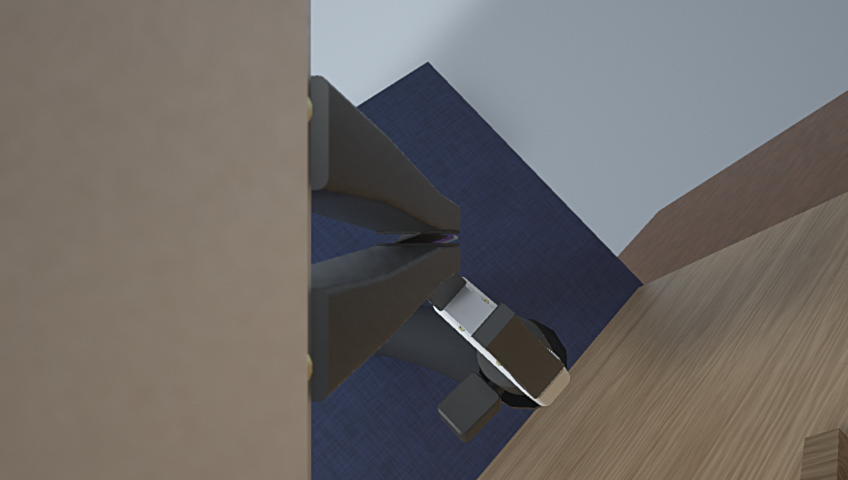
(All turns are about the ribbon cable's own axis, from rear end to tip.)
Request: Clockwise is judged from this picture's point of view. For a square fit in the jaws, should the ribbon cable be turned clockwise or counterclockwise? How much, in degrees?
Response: 18° clockwise

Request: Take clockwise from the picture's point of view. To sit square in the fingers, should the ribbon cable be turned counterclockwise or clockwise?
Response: Clockwise
